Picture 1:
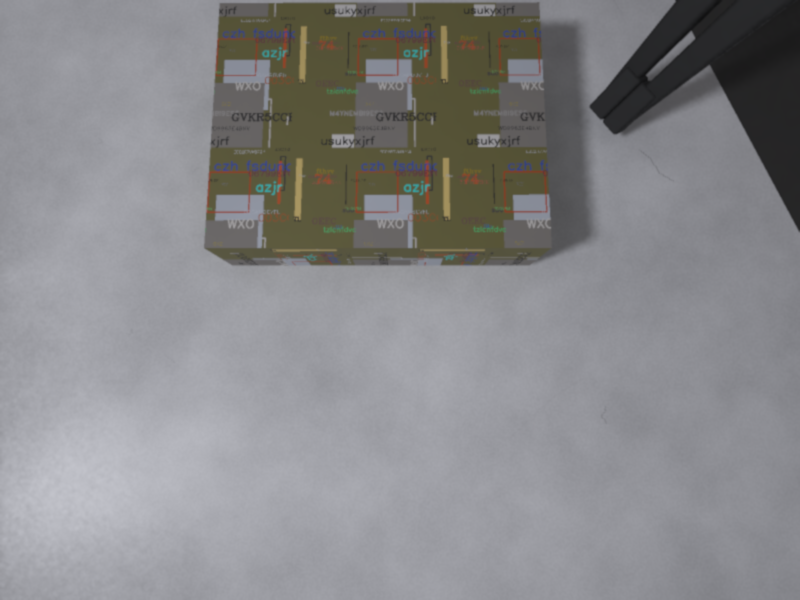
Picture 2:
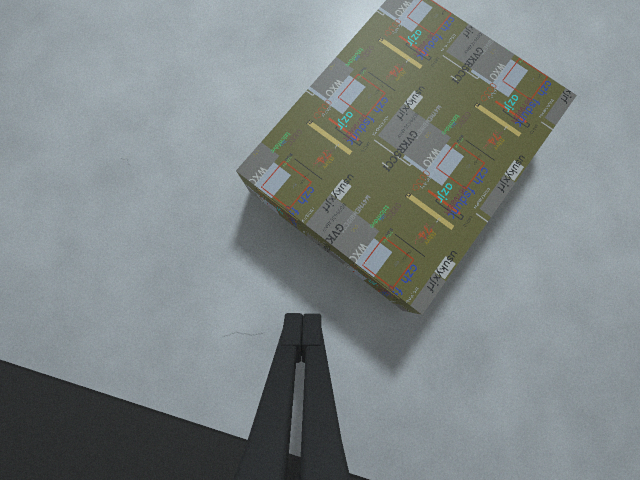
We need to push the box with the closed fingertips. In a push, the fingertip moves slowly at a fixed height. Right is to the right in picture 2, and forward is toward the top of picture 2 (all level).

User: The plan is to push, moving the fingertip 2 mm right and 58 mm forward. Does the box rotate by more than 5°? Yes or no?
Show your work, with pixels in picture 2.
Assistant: The push goes from [303, 322] to [307, 205].
In picture 2, it goes mostly up.
The center of mass is at [402, 146]. Projected to the push's height, it's at [398, 154].
The push's line passes left of the center of mass.
Pushing up, left of the center of mass, turns it clockwise.
Answer: Yes
